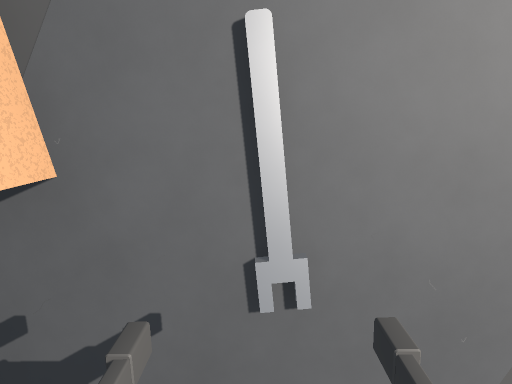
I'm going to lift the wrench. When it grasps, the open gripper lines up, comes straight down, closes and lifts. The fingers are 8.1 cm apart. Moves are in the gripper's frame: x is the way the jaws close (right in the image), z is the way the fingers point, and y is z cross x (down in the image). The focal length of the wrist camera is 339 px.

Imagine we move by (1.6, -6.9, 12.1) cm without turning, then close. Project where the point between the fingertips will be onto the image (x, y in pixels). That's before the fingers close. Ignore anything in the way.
(280, 135)

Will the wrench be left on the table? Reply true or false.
false

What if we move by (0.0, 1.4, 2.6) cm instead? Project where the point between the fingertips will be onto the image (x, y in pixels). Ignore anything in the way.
(261, 328)

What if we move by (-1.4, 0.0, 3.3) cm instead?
(230, 293)

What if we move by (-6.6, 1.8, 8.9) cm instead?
(156, 278)

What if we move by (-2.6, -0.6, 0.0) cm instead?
(190, 322)
